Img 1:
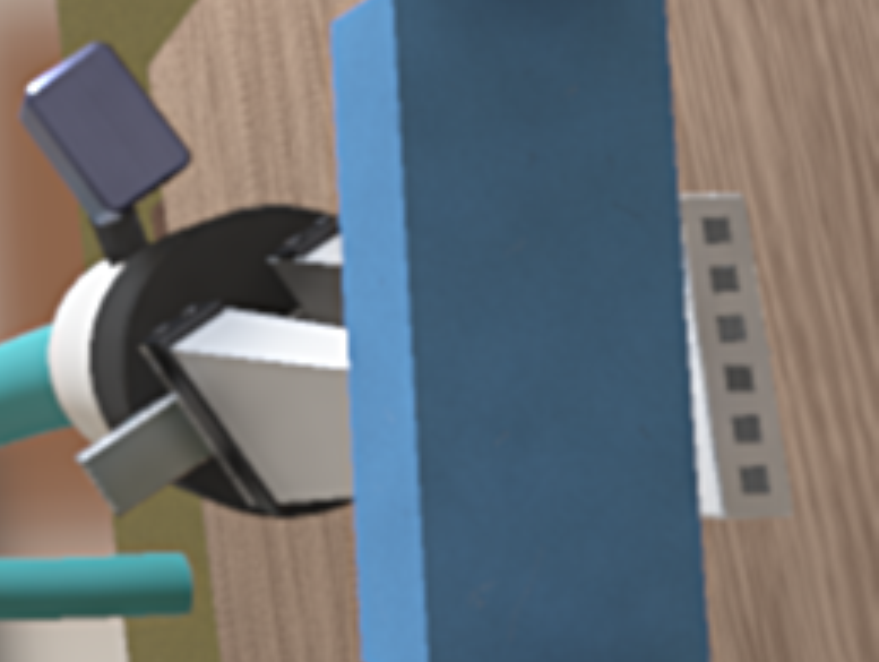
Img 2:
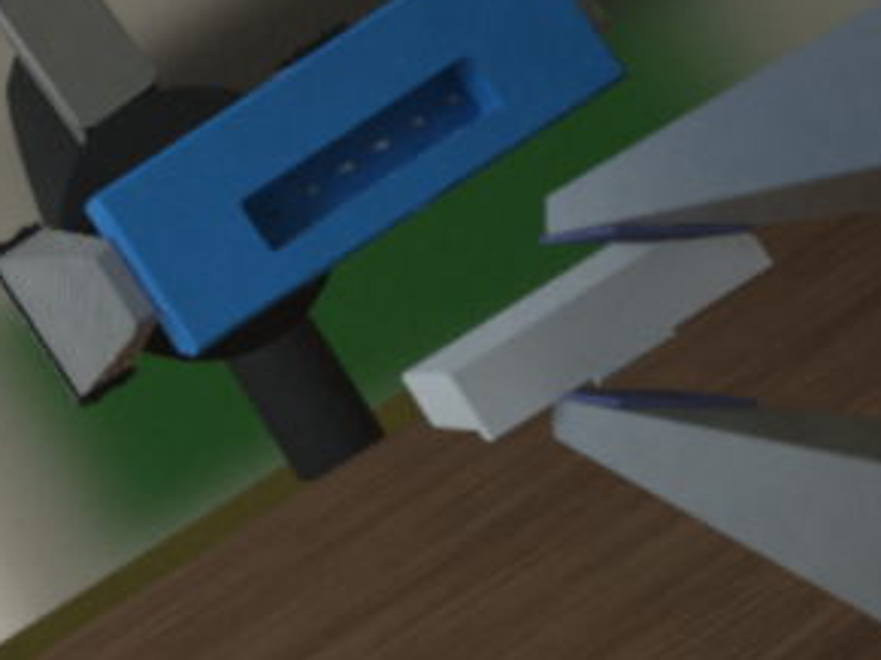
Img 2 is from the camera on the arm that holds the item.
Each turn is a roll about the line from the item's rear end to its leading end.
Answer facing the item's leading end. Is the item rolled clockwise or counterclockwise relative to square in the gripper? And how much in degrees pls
clockwise, 31 degrees
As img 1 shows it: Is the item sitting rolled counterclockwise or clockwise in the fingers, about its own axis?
clockwise
